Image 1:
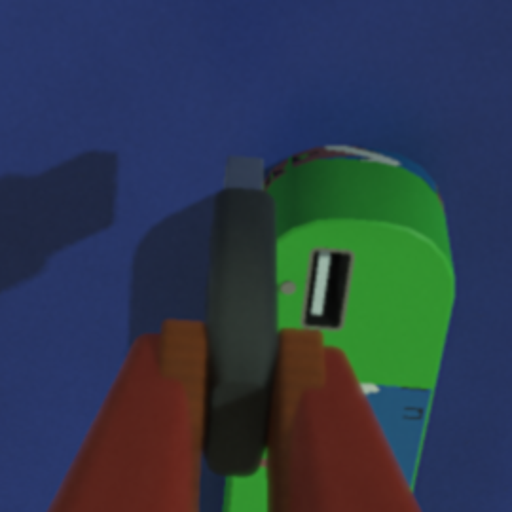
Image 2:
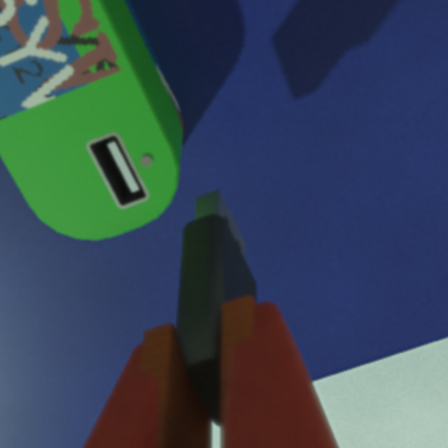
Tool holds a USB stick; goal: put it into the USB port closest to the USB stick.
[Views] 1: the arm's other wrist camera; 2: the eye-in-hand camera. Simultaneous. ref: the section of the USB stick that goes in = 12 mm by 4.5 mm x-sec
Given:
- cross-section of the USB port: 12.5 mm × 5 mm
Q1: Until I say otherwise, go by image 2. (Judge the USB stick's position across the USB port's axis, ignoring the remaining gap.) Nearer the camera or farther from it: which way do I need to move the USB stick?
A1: Nearer the camera.
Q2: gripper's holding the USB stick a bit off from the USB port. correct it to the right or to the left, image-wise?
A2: to the left
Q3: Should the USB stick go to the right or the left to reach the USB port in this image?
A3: The left
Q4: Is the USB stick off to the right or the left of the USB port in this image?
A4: The right
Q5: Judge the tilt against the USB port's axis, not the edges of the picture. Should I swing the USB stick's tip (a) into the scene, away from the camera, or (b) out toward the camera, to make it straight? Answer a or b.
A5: a
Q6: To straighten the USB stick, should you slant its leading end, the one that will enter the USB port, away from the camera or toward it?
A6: away
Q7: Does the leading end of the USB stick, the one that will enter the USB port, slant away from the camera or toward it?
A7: toward
